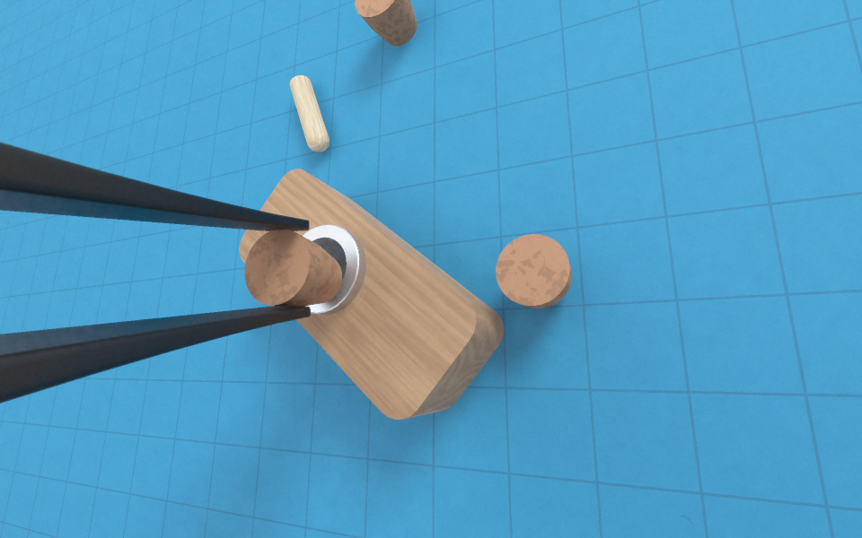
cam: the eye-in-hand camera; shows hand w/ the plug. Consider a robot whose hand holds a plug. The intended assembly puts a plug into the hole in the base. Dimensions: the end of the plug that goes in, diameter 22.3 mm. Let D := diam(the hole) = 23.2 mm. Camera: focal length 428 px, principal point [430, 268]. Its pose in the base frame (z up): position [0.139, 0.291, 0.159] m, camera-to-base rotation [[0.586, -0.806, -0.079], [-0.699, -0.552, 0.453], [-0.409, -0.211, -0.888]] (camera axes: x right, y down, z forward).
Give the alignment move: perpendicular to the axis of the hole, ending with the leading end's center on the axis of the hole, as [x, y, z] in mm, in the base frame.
[2.2, 4.9, 0.0]
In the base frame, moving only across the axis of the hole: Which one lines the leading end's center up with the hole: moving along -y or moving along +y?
+y
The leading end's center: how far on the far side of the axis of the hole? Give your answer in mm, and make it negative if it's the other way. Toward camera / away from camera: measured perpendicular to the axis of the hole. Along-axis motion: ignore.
-3.8
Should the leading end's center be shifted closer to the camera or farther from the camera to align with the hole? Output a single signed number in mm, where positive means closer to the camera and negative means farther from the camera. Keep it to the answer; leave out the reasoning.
-3.8
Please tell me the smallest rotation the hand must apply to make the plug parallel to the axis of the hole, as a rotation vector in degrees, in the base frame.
[-5, -2, 0]
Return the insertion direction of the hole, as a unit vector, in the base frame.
[0.00, 0.00, -1.00]
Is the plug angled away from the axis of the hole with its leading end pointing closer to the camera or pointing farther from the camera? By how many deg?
farther, 5°
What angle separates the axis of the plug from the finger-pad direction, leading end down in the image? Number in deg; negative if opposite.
+11
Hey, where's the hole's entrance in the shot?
[319, 267]
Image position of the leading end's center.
[320, 279]
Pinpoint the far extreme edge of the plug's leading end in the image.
[301, 272]
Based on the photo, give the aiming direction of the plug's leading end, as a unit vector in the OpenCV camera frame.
[0.33, 0.19, 0.93]
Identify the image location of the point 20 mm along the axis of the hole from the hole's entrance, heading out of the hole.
[280, 254]
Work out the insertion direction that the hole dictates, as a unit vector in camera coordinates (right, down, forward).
[0.41, 0.21, 0.89]
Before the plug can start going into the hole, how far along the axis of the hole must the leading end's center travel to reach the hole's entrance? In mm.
2.2 mm
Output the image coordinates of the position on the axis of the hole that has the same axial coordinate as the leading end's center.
[316, 266]
